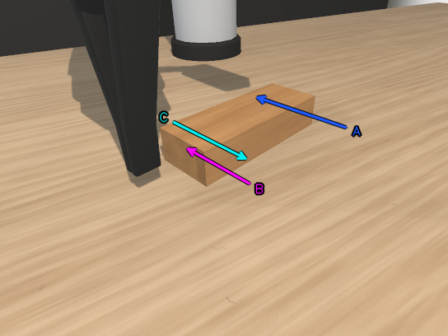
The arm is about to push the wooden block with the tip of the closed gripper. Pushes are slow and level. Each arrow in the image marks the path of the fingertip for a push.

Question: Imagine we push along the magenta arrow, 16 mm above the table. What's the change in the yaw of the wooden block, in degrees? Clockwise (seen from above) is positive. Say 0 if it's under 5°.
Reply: 17
